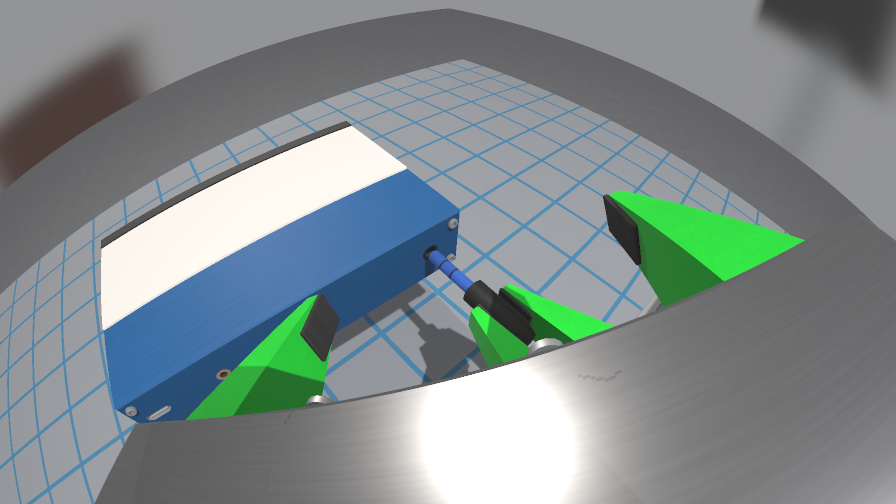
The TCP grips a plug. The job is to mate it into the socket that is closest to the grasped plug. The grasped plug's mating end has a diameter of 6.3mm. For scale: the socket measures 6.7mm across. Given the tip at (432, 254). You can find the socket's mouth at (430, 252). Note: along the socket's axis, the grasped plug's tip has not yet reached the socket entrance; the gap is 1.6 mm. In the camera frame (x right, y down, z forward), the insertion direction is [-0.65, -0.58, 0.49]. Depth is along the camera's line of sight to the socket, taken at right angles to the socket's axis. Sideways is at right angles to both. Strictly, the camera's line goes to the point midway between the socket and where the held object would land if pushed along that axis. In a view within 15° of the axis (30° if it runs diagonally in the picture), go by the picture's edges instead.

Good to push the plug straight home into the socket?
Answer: Yes. It's lined up and straight, so push it straight in.
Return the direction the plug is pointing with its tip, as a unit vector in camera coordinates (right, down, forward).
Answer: [-0.66, -0.57, 0.49]
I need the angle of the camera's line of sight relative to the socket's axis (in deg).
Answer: 59
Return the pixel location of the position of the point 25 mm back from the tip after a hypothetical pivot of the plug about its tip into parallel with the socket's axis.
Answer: (465, 285)
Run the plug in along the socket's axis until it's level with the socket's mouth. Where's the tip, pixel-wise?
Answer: (430, 252)
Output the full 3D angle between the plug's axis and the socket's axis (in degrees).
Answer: 1
